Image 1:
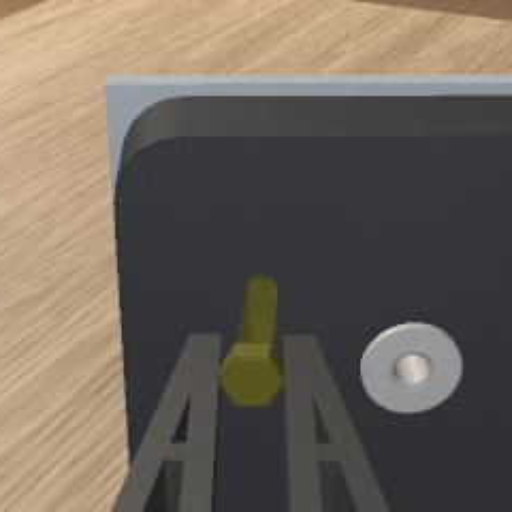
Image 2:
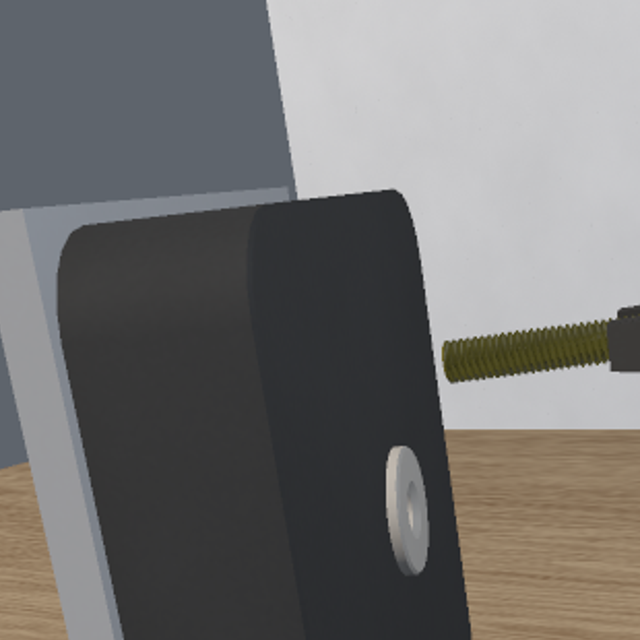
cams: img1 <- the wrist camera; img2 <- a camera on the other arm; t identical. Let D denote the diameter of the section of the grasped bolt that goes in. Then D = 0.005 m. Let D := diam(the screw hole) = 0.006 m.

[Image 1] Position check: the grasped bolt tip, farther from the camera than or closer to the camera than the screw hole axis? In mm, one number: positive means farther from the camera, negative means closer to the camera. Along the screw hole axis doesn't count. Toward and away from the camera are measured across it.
-27.7
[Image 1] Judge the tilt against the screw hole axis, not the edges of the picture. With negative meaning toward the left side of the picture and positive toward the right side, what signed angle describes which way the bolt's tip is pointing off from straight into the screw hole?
+4°
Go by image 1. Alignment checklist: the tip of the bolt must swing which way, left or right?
left
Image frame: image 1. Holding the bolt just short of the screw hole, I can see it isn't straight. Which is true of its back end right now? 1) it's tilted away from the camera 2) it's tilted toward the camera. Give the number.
2
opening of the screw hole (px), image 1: (412, 372)
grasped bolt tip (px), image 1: (261, 290)
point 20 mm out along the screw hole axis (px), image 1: (431, 439)
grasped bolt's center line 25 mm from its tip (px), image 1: (252, 371)
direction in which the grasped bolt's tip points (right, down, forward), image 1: [0.06, -0.49, 0.87]
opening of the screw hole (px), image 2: (414, 510)
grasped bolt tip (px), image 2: (447, 362)
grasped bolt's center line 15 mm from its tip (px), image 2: (578, 345)
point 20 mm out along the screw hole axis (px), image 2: (560, 497)
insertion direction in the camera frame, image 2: [-0.99, 0.08, 0.12]
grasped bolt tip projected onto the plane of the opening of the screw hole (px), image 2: (342, 372)
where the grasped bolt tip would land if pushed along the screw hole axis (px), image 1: (258, 255)
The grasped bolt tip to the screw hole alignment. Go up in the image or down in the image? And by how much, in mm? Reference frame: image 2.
down, 17.6 mm
